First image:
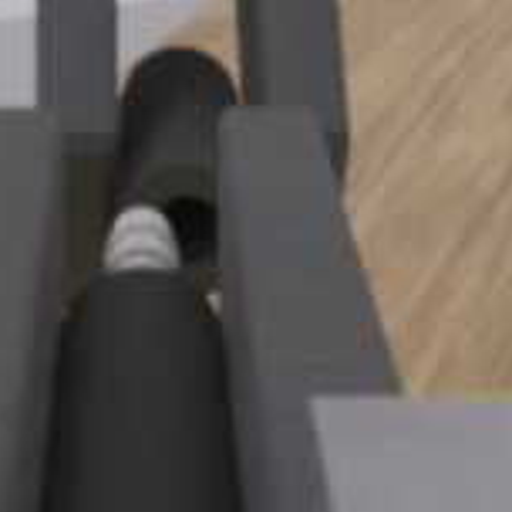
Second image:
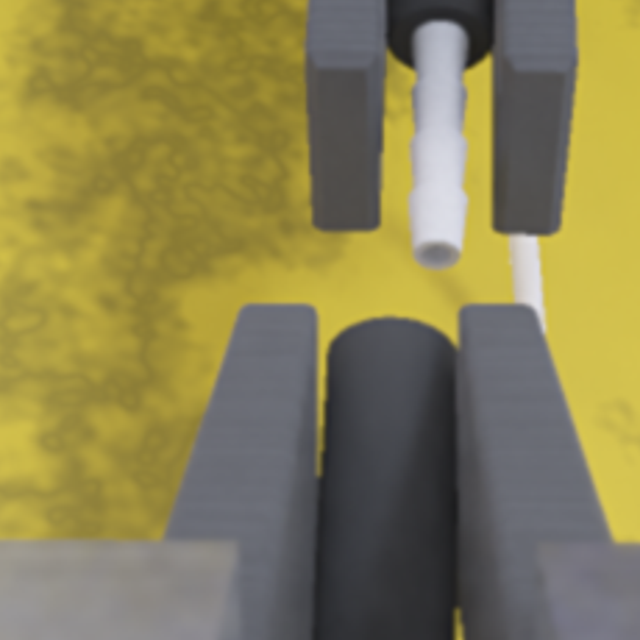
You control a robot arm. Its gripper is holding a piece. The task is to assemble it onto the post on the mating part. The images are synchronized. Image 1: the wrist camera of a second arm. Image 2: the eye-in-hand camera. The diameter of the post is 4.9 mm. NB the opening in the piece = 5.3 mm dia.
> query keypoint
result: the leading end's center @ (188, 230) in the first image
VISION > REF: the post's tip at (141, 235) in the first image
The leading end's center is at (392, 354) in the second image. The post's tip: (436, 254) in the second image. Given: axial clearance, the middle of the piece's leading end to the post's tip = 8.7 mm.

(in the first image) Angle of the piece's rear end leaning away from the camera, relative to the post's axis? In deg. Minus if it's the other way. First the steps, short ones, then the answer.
Leading end at (188, 230)
30 mm back along its center line: (181, 130)
If it were straight, that would be at (181, 136)
The difference has a component of 5.8 px towards the camera
At about 11.66 px/mm, that's 5.8 / 11.66 = 0.5 mm
Its rear end leans asin(0.5 / 30) = 1° that way, so its leading end points away from the camera
Final answer: -1
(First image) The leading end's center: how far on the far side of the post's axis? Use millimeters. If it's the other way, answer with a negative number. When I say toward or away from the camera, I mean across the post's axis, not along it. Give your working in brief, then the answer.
The first image: leading end at (188, 230), post at (141, 235)
The second image: leading end at (392, 354), post at (436, 254)
Let g be the gap along the axis, d the offset away from the first image's camera, and s the offset to the right in the first image
s ≈ 3.3 mm
In the first image it looks 0.4 mm out along the axis: 0.26 g - 0.96 d + 0.04 s = 0.4
In the second image it looks 8.0 mm out along the axis: 0.78 g + 0.63 d - 0.03 s = 8.0
Solving: g = 8.7 mm, d = 2.1 mm
Final answer: +2.1
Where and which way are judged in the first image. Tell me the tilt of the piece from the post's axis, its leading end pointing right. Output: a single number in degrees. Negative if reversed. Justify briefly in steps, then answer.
Leading end at (188, 230)
30 mm back along its center line: (181, 130)
If it were straight, that would be at (181, 136)
The difference has a component of 0.2 px left
At about 11.87 px/mm, that's 0.2 / 11.87 = 0.0 mm
Its rear end leans asin(0.0 / 30) = 0° that way
Final answer: 0
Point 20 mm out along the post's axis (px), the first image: (141, 165)
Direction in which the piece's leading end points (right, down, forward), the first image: [0.00, 0.21, -0.98]
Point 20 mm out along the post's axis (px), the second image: (433, 462)
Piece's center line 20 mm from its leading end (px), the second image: (385, 574)
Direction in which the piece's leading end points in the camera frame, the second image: [0.04, -0.77, 0.63]
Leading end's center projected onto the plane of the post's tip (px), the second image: (395, 269)
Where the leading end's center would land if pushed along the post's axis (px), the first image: (190, 263)
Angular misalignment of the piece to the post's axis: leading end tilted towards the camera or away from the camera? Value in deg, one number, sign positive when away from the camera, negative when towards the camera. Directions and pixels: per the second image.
+1
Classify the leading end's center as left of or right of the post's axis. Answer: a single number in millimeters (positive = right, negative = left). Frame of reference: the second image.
-3.4
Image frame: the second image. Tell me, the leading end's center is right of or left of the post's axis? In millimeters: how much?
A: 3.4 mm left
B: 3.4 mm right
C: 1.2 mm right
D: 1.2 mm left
A
